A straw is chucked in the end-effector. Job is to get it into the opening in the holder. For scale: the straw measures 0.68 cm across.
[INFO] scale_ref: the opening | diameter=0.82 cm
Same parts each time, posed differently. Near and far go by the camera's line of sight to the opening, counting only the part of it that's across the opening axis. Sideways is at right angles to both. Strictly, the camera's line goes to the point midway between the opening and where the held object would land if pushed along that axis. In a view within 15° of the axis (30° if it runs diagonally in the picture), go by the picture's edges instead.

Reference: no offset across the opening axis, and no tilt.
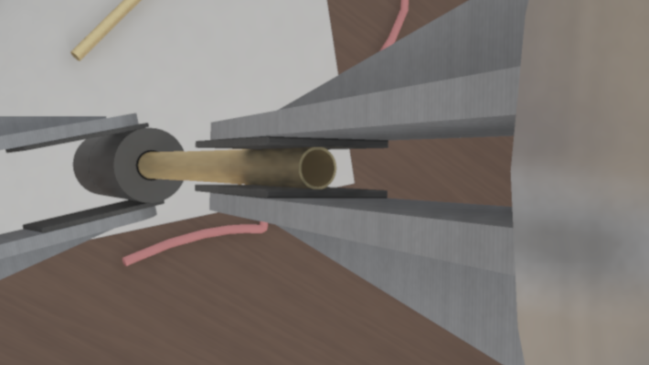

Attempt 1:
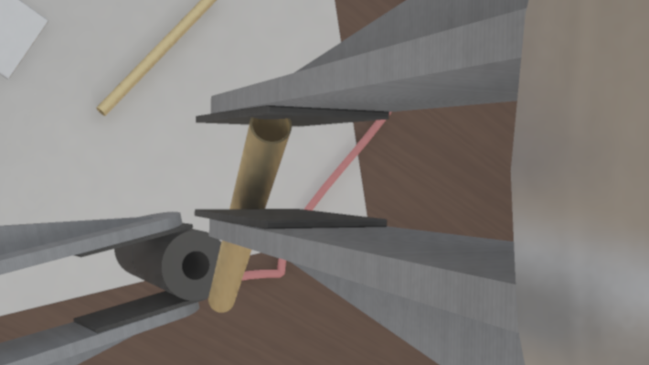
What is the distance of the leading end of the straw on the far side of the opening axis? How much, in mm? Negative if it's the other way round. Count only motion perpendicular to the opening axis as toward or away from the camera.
4

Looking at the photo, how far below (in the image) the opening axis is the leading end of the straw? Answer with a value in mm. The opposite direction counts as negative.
6
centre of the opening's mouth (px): (195, 265)
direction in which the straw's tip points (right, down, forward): [-0.16, 0.40, 0.90]

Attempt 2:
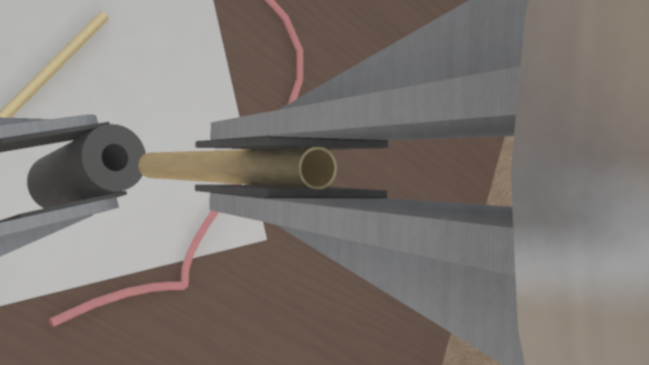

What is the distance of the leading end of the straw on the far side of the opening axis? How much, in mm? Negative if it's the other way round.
-3

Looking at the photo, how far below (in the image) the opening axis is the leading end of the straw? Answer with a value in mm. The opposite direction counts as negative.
6
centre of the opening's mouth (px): (114, 157)
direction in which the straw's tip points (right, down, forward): [-0.43, -0.03, 0.90]

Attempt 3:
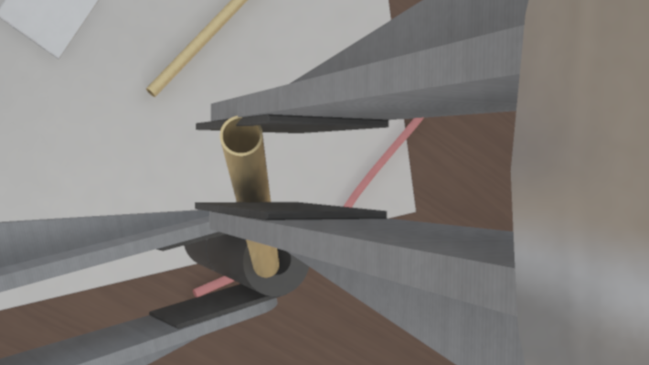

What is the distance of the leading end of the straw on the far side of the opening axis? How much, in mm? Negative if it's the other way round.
-3

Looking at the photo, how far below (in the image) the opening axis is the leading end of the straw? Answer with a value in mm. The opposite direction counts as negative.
2
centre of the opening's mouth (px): (277, 260)
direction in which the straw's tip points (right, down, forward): [0.01, 0.29, 0.96]

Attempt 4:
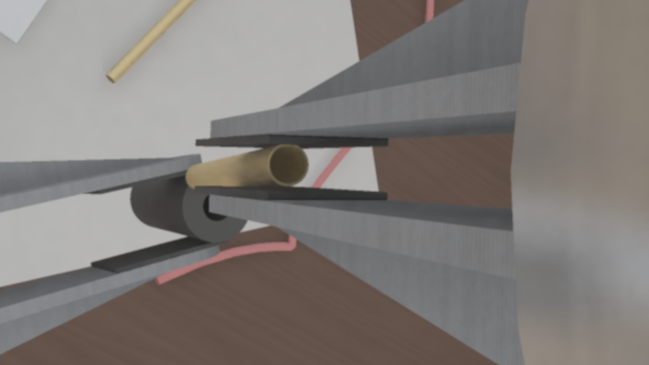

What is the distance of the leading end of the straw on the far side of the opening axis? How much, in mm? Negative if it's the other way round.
-6

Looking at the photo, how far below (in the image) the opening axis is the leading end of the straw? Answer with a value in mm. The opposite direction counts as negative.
-7
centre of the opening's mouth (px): (217, 206)
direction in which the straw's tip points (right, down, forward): [-0.25, 0.00, 0.97]

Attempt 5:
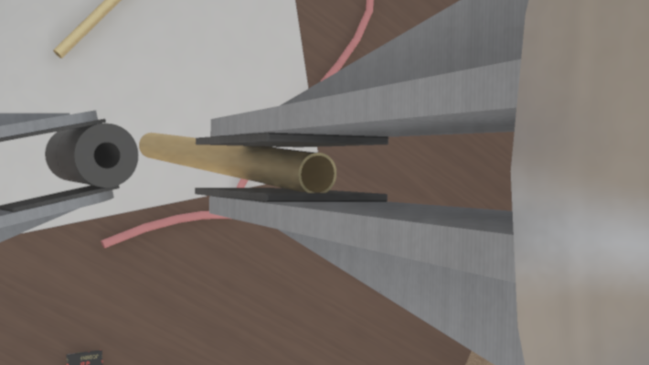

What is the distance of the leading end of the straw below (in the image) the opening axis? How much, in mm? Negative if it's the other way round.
-3

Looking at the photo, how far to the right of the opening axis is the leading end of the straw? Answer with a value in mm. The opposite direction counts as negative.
2
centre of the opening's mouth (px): (107, 155)
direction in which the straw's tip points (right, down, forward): [-0.42, -0.10, 0.90]

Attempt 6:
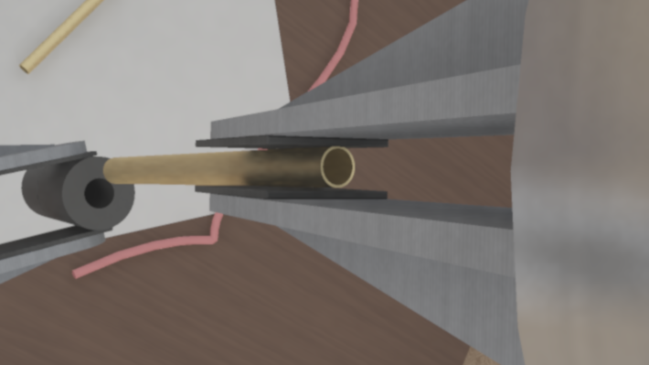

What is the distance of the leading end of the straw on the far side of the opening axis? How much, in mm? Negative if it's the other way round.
1

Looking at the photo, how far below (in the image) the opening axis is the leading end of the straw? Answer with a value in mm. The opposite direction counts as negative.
-6
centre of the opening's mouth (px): (99, 193)
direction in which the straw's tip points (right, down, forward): [-0.55, -0.01, 0.84]

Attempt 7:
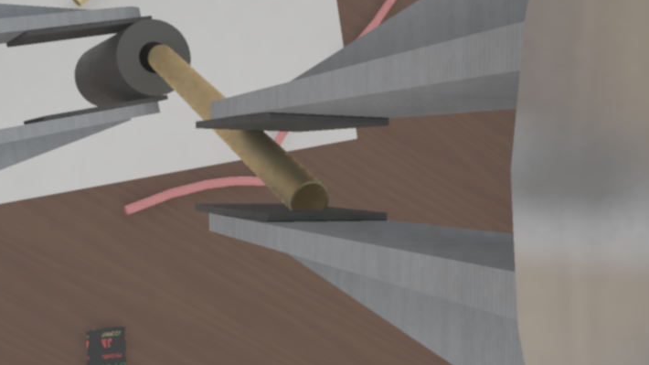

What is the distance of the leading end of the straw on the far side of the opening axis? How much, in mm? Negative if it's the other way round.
1

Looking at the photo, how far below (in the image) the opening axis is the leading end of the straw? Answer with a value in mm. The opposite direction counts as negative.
1
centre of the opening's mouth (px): (154, 57)
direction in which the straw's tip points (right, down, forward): [-0.38, -0.37, 0.85]
